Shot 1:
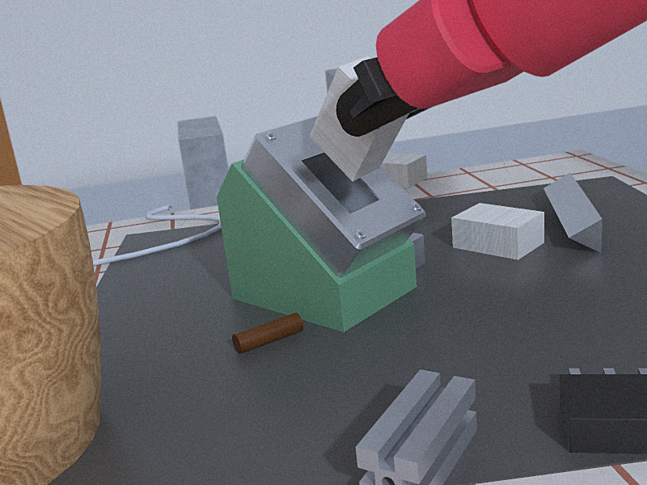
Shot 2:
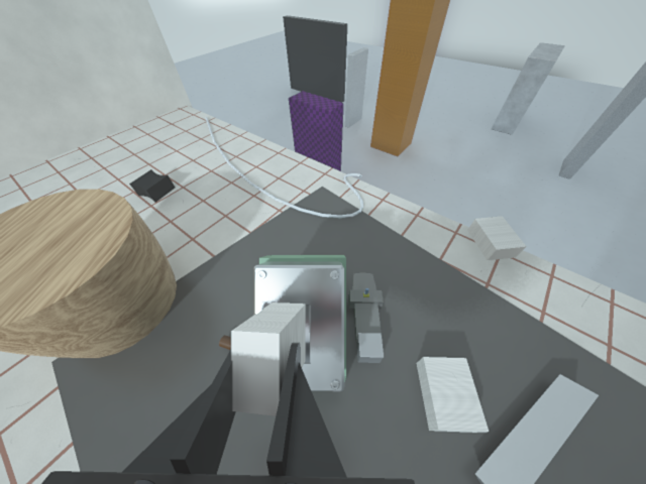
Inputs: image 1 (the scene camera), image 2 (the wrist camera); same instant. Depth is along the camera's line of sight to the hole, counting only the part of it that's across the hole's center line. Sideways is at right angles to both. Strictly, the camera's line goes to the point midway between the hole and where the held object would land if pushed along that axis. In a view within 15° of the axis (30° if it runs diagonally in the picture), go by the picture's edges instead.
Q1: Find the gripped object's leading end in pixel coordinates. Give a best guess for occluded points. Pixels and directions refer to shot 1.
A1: (344,152)
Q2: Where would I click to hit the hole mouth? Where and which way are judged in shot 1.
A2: (341,180)
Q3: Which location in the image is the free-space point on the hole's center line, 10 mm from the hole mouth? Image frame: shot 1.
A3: (350,165)
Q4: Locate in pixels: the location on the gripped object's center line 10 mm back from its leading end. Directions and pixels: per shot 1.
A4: (351,136)
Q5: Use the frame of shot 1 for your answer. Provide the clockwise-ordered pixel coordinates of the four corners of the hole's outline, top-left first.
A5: (302,161), (333,150), (379,199), (349,212)
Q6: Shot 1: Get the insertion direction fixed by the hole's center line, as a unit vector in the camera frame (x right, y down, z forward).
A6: [-0.40, 0.62, 0.67]
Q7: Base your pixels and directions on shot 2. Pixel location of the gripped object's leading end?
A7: (288,331)
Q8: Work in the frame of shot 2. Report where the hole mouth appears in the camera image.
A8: (290,334)
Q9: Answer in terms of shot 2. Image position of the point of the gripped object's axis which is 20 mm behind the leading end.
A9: (275,347)
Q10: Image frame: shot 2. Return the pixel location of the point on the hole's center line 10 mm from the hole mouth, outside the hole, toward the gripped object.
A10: (287,341)
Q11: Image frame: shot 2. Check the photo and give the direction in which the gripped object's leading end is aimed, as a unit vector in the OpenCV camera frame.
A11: [0.16, -0.01, 0.99]
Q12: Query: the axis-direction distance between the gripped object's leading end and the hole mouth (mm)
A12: 12
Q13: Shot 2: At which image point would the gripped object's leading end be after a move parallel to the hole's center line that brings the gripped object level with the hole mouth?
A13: (292,323)
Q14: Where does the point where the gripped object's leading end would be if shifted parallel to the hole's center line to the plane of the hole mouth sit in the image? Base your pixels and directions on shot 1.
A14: (333,170)
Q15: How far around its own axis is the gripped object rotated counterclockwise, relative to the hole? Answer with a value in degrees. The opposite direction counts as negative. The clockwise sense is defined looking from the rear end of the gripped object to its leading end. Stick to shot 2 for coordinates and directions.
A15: 0.0
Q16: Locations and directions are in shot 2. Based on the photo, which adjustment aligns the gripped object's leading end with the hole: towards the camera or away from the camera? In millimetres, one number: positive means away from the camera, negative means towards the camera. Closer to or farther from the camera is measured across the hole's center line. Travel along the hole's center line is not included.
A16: +6
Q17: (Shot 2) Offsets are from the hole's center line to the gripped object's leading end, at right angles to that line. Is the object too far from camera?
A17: No
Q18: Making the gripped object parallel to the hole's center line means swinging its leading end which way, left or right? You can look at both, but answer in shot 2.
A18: left
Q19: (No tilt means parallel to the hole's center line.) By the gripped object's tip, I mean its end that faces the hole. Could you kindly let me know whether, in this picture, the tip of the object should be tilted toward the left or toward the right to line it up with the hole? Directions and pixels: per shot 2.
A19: The tip should be tilted toward the left.
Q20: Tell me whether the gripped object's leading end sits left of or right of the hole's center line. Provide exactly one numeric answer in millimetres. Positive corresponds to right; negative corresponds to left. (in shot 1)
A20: -5
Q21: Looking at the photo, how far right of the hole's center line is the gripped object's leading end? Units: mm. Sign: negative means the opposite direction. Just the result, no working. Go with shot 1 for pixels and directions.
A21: -5
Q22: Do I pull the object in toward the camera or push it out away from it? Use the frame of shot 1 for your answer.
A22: Pull it in toward the camera, 3 mm.
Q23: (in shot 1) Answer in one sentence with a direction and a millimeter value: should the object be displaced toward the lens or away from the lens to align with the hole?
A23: It should be displaced 3 mm toward the lens.
